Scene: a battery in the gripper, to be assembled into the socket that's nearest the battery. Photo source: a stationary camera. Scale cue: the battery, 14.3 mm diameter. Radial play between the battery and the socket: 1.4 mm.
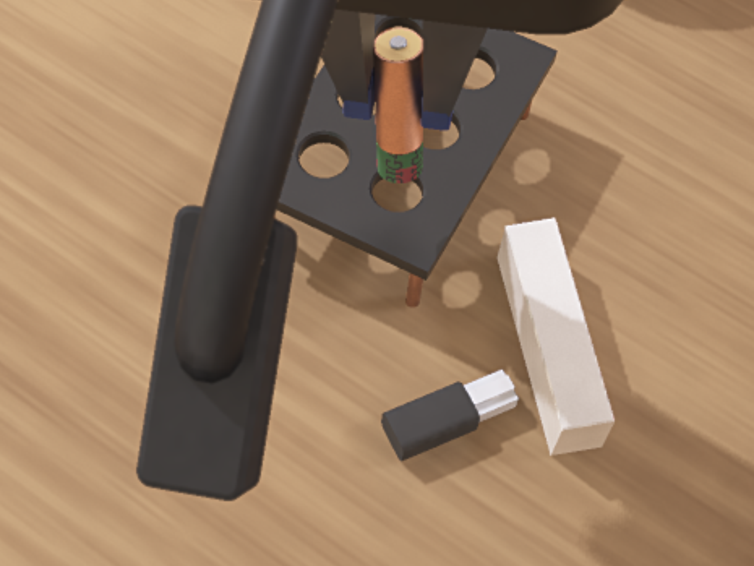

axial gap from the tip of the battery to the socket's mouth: 0.0259 m

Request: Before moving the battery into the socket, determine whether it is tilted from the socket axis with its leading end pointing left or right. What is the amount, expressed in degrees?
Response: 5° right

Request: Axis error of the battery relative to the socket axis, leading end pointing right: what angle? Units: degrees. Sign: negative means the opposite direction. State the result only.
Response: 5
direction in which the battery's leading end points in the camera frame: [0.10, 0.55, 0.83]
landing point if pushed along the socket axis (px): (395, 210)

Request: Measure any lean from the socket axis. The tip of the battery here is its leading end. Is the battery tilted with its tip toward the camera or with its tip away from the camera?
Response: It's tilted 10° with its tip toward the camera.

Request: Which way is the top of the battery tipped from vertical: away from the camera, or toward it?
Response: away
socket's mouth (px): (397, 188)

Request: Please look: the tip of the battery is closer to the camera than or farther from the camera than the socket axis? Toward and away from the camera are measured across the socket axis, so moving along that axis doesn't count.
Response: closer
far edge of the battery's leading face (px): (402, 150)
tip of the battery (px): (400, 167)
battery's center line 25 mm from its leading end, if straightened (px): (405, 120)
